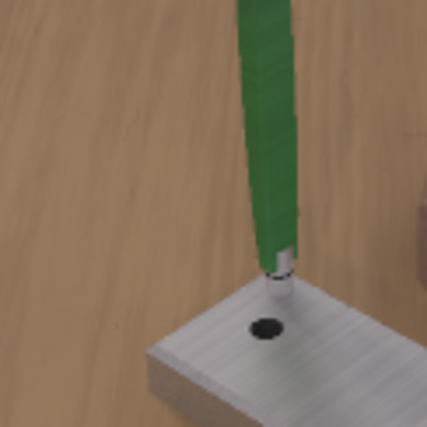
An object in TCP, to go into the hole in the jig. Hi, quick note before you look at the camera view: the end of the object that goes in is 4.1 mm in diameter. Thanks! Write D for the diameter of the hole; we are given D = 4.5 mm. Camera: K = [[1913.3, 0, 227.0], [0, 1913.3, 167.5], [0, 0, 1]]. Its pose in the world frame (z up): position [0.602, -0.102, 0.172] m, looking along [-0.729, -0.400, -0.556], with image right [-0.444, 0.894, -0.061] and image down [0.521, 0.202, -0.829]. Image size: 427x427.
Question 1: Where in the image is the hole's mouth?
(266, 328)

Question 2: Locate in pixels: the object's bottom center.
(279, 288)

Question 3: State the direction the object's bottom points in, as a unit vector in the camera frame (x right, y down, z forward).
[0.06, 0.83, 0.56]

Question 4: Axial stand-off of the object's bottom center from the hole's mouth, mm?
1 mm

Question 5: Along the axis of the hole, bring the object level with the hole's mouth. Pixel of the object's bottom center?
(280, 291)

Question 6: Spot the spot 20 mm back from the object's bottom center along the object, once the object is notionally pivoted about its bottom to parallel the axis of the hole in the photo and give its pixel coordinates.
(273, 169)

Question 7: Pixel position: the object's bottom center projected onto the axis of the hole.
(266, 325)

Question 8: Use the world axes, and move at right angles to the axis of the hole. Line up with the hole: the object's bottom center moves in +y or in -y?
+y

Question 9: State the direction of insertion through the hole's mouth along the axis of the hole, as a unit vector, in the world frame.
[0.00, 0.00, -1.00]

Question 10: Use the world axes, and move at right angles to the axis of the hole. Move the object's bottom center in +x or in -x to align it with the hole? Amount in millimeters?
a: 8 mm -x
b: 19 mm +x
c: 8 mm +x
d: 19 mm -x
c

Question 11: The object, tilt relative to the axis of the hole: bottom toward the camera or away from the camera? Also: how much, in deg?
0°

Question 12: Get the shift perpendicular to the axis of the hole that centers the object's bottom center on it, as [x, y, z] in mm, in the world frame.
[8.3, 1.8, 0.0]

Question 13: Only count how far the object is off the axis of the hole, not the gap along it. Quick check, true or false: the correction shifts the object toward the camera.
True

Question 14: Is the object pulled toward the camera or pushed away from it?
pushed
